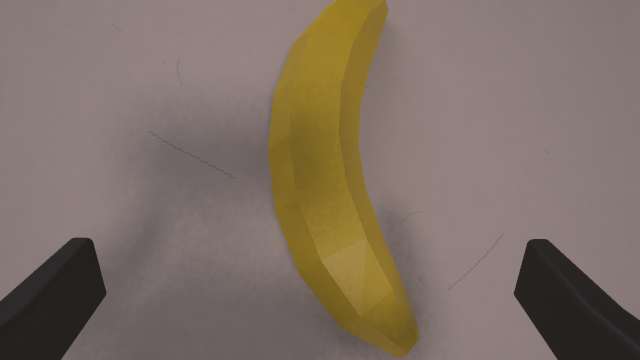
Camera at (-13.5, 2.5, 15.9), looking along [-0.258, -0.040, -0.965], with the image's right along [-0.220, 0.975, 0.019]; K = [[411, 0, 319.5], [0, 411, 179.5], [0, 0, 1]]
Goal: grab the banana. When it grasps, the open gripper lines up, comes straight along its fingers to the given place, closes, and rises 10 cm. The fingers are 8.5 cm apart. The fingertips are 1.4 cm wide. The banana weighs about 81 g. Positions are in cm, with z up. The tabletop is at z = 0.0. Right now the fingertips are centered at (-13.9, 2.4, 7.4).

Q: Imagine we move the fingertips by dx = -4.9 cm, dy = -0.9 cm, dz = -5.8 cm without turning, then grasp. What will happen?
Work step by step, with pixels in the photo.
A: Open fingertips: (201, 138) and (431, 140)
Their height above the table: 1.6 cm
Way in: clear.
The fingers overlap it by 2.3 cm from their tips.
Width at the pads: 3.3 cm
Once gripped, the pads press on it about 5° from head-on.
Weight: about 81 g
Center of mass: (332, 149)
The pads can hold that.
Answer: It's held firmly, and lifts cleanly.

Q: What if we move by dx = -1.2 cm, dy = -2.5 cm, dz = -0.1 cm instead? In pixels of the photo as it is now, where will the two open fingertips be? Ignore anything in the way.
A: (10, 184) and (407, 187)
